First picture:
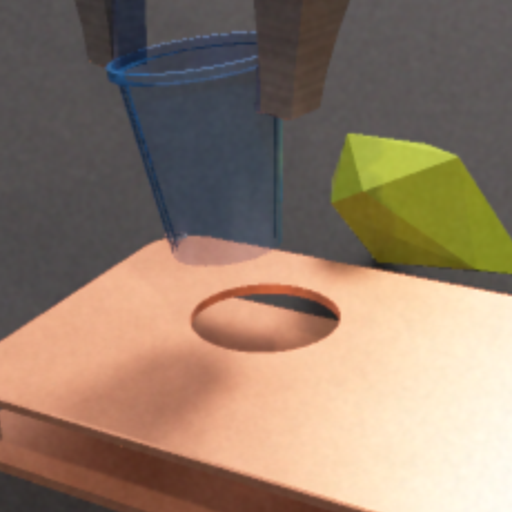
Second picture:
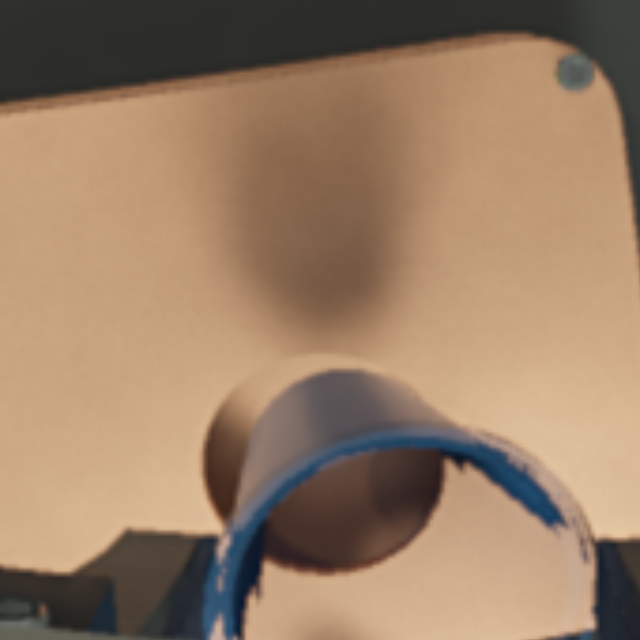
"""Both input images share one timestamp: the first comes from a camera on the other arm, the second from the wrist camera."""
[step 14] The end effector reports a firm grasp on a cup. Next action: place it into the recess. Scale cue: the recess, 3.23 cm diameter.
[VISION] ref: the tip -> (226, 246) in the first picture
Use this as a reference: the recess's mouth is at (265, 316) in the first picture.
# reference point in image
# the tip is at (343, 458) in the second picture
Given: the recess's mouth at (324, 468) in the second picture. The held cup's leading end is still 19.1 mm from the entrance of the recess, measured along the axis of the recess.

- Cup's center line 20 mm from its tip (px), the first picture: (212, 149)
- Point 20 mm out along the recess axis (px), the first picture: (262, 230)
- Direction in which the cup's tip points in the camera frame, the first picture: [0.15, 0.90, 0.41]
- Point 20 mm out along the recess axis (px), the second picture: (324, 530)
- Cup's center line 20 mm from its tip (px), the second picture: (372, 526)
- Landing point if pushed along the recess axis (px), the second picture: (340, 405)
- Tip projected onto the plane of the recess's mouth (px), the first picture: (230, 329)

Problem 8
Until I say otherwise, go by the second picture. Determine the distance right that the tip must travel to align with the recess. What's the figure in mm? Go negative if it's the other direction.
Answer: -2.4

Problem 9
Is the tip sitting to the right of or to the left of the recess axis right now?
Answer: Right

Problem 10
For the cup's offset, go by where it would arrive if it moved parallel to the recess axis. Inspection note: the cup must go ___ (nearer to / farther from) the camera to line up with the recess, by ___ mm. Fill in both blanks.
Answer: Farther from, 8.9 mm

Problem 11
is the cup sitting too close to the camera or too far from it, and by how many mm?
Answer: too close to the camera, 8.9 mm

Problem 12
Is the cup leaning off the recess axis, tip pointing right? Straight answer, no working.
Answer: No

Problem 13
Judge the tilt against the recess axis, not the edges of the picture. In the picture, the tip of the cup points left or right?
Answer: left

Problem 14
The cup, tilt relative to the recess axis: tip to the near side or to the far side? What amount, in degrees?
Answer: 0°
